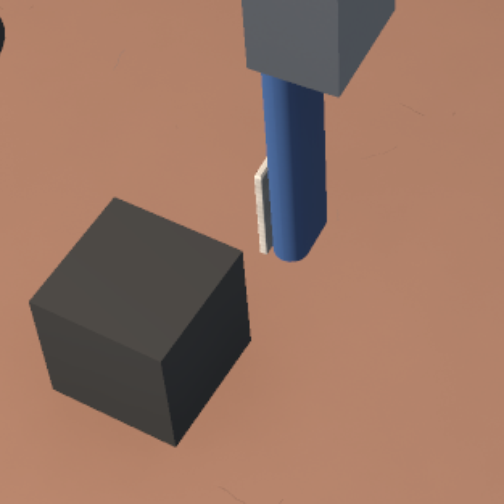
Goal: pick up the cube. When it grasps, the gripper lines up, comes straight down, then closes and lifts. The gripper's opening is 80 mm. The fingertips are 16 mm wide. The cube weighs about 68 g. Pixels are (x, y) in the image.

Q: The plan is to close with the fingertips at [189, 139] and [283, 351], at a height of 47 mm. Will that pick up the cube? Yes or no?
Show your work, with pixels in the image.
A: Way in: clear.
Between the pads: nothing. They close 5 mm short of it.
Answer: No
